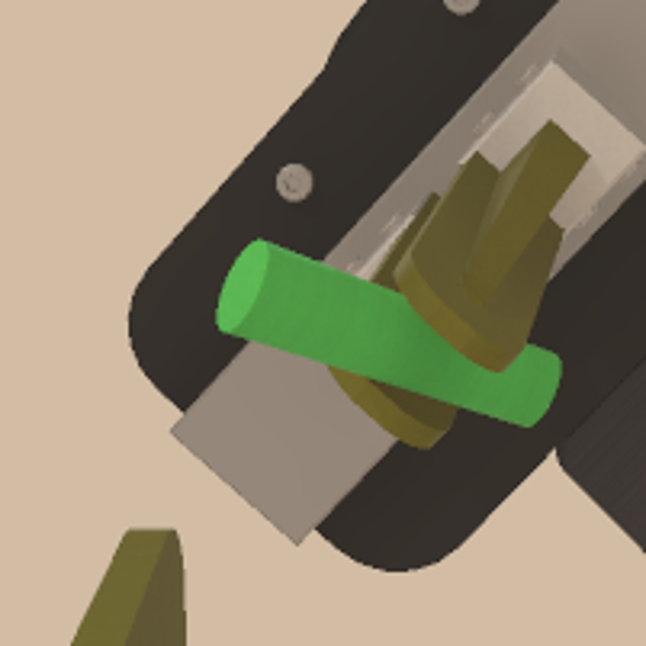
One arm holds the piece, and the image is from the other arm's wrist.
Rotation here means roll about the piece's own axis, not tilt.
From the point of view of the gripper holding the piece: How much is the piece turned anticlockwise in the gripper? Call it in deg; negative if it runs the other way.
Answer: -22.8

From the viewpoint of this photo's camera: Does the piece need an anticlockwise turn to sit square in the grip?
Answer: no

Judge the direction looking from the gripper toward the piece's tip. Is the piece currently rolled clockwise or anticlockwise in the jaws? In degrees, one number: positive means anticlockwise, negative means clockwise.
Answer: -22.8

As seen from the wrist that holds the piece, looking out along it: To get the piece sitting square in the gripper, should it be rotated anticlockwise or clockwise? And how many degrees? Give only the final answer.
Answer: 22.8° anticlockwise
